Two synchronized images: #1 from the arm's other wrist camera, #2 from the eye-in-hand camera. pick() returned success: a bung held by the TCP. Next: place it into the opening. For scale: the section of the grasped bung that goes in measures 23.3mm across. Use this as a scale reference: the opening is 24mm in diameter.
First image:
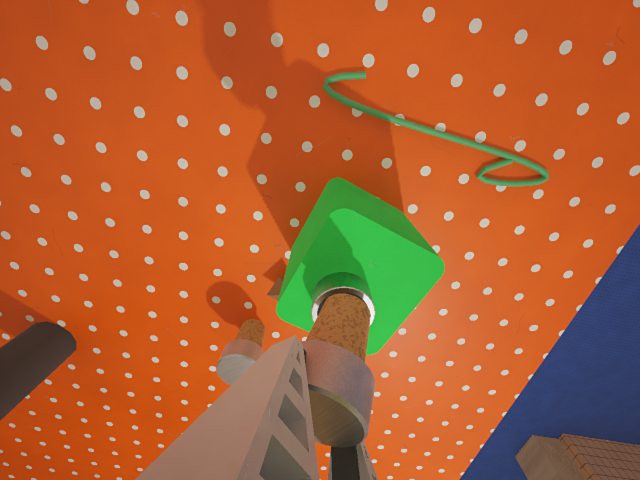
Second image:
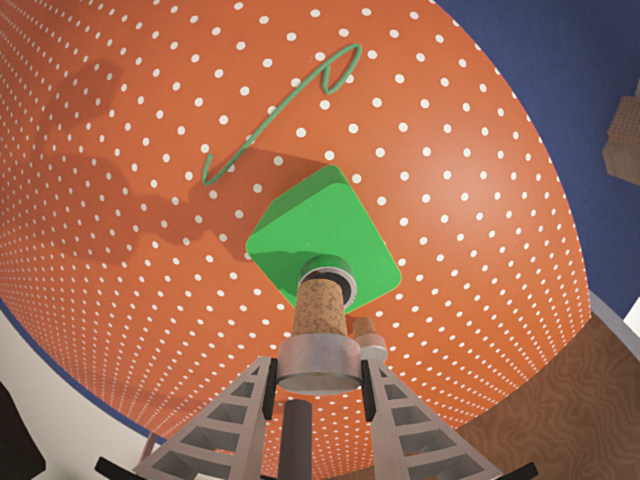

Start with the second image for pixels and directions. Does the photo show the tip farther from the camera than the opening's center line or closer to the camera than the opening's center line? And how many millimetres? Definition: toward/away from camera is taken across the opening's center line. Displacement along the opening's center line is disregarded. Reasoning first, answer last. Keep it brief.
The second image: tip at (319,292), opening at (327,292)
The first image: tip at (346,311), opening at (343,314)
Let g be the gap along the axis, d the offset away from the second image's camera, and s the offset to the right in the second image
s ≈ -3.6 mm
In the second image it looks -0.3 mm out along the axis: 0.59 g + 0.81 d + 0.02 s = -0.3
In the first image it looks 1.7 mm across the axis (right is positive): -0.91 d + 0.42 s = 1.7
Solving: g = 4.5 mm, d = -3.5 mm
Answer: Closer, 3.5 mm
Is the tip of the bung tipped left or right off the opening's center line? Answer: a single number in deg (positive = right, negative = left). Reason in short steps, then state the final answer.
Tip at (319,292)
30 mm back along its center line: (319,351)
If it were straight, that would be at (320,338)
The difference has a component of 1.4 px left
At about 2.58 px/mm, that's 1.4 / 2.58 = 0.5 mm
Its rear end leans asin(0.5 / 30) = 1° that way, so its tip points right
Answer: 1
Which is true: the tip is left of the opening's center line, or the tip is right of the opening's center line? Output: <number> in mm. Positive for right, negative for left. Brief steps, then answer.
Tip at (319,292), opening at (327,292)
Gap along the axis ≈ 4.5 mm
Pushed straight in, it lands at (319,287)
Its miss has a component of 7.5 px left
Scale that way ≈ 2.05 px/mm
Offset = 7.5 / 2.05 = 3.7 mm
Answer: -3.7
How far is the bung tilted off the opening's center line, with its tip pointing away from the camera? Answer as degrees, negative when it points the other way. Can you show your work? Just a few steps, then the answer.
Tip at (319,292)
30 mm back along its center line: (319,351)
If it were straight, that would be at (320,338)
The difference has a component of 15.9 px farther from the camera
At about 1.68 px/mm, that's 15.9 / 1.68 = 9.5 mm
Its rear end leans asin(9.5 / 30) = 18° that way, so its tip points closer to the camera
Answer: -18
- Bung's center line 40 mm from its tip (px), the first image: (319,402)
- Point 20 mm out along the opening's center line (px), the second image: (328,319)
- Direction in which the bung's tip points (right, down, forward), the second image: [0.00, -0.67, 0.74]
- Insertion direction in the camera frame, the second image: [0.00, -0.41, 0.91]
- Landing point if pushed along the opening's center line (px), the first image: (346,305)
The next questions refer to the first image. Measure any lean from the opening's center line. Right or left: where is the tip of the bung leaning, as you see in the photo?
right
